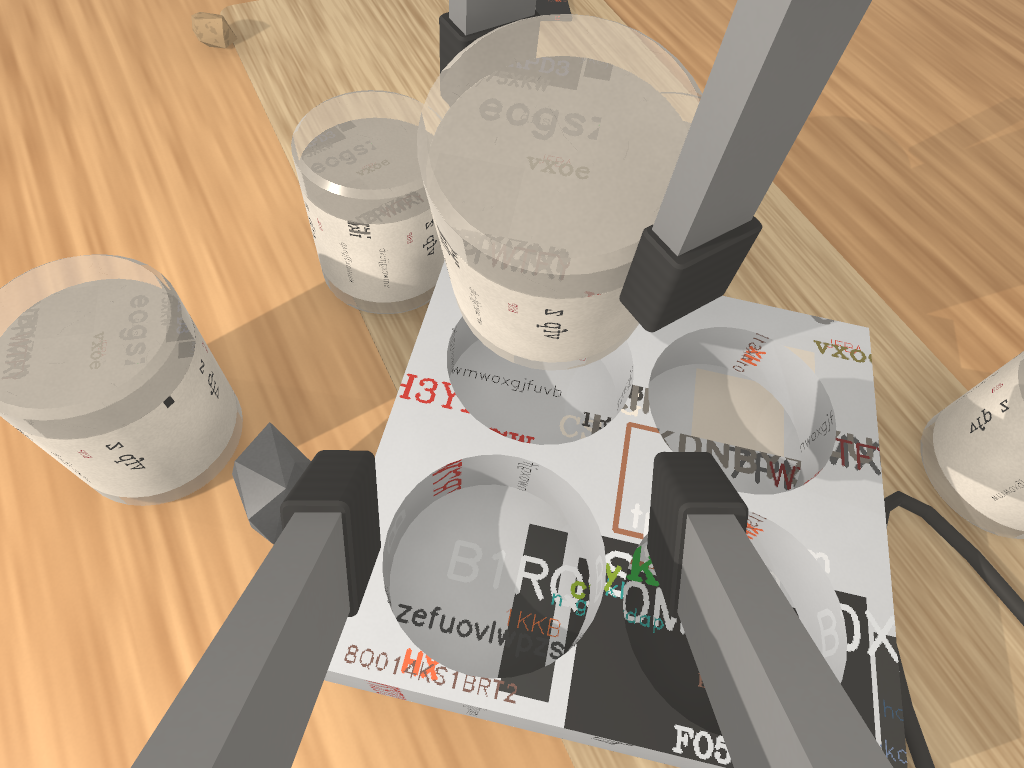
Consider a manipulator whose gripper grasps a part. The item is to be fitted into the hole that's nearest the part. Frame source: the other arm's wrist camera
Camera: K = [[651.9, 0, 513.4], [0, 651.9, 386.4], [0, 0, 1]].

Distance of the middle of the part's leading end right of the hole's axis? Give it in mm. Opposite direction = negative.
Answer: -1.8

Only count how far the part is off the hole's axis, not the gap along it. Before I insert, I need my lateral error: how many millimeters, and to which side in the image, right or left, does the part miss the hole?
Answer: 1.8 mm, left

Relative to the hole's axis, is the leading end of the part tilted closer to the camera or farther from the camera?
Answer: farther

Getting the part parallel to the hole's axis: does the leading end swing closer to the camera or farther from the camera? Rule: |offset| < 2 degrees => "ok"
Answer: closer

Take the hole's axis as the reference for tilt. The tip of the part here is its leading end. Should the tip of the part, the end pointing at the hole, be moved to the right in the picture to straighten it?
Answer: No

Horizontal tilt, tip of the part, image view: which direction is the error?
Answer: Right
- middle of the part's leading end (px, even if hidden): [551, 278]
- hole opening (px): [540, 359]
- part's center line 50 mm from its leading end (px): [561, 170]
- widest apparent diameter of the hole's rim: 188 px
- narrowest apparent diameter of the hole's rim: 156 px
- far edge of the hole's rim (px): [556, 288]
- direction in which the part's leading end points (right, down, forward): [0.02, 0.24, 0.97]
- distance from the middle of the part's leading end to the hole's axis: 1.8 mm
